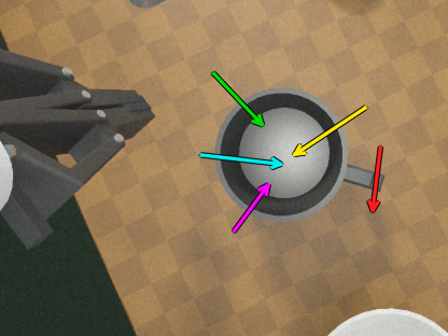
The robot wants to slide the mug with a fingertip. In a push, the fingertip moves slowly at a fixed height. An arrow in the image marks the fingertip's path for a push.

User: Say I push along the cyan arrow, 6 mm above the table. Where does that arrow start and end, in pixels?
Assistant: From (201, 154) to (280, 164)

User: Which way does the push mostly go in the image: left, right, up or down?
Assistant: right

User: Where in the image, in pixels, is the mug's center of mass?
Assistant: (290, 155)

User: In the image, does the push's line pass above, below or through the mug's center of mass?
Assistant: Below it

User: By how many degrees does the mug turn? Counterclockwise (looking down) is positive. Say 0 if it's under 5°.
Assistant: 15
